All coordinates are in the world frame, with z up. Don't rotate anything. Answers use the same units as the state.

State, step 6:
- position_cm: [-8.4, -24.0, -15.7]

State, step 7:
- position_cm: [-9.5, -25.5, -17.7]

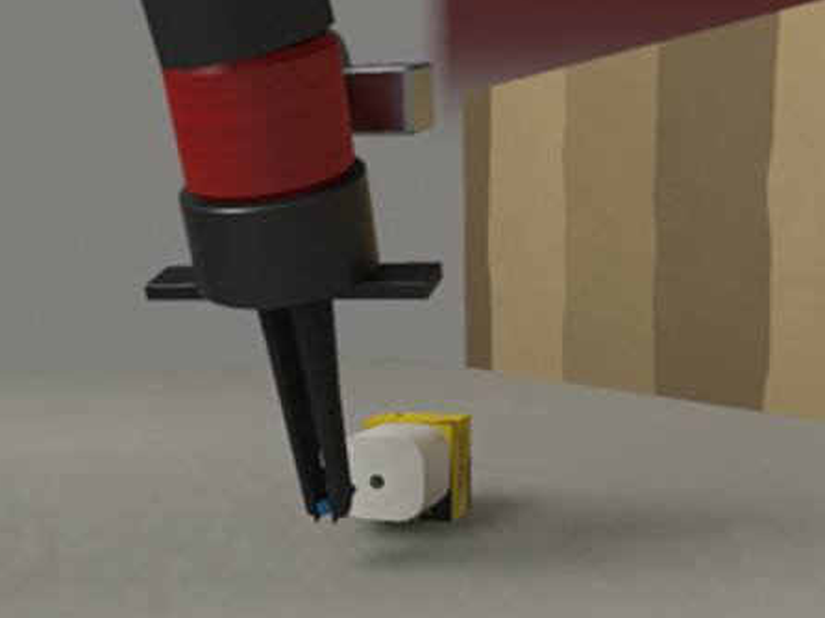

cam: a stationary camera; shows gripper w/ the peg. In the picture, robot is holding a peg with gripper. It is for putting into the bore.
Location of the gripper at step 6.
[-8.4, -24.0, -15.7]

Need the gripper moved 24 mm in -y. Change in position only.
[0.0, -2.4, 0.0]
